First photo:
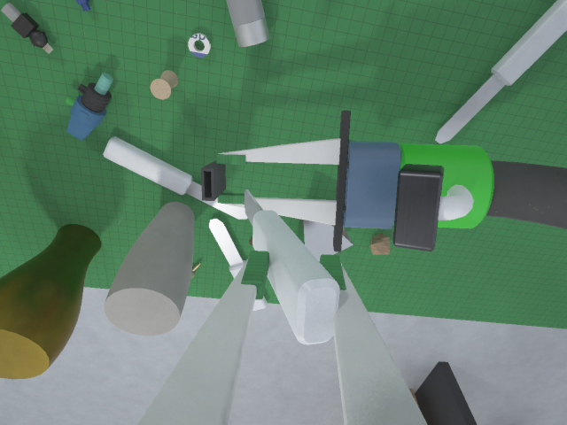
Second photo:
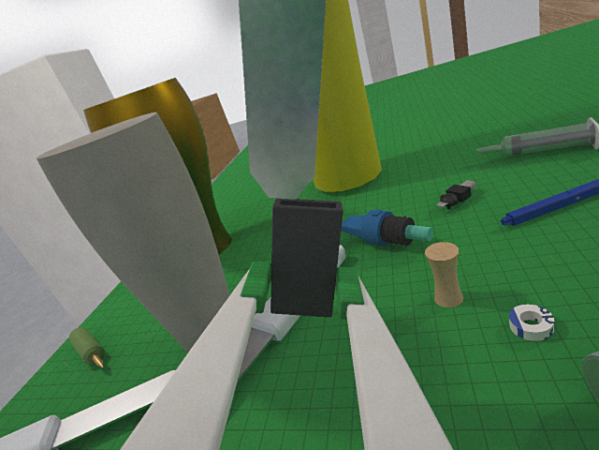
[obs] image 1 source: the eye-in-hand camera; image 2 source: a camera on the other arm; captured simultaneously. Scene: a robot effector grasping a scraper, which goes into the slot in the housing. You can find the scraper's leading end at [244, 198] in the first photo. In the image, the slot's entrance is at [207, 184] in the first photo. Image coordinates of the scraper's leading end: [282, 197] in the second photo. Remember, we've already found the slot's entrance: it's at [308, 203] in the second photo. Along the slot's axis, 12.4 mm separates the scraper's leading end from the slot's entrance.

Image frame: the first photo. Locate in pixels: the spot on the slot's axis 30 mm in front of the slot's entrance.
[197, 192]

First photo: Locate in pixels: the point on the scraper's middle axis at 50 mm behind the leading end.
[257, 218]

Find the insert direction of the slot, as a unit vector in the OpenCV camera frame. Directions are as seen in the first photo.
[0.03, -0.26, 0.97]

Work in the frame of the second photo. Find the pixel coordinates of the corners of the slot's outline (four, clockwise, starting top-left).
[280, 199], [335, 202], [336, 207], [279, 204]

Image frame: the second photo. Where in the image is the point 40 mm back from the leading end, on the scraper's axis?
[282, 40]

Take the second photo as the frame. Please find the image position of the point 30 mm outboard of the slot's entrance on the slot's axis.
[313, 118]

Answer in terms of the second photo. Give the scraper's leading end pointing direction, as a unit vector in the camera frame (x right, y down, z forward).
[-0.03, 0.77, 0.64]

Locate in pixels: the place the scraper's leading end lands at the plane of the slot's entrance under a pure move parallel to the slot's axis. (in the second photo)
[281, 238]

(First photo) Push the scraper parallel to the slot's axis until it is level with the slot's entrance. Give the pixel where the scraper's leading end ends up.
[247, 195]

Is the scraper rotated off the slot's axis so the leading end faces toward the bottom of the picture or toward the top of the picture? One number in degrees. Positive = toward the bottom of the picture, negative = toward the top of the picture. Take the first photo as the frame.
-1

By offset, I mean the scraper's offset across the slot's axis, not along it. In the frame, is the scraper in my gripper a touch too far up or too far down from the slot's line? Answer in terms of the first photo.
down

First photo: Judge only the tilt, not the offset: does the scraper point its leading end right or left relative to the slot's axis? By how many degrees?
Left, 16°

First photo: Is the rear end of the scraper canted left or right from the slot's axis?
Right

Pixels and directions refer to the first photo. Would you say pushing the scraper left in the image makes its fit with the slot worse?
No

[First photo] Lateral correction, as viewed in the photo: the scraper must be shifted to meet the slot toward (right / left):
Left
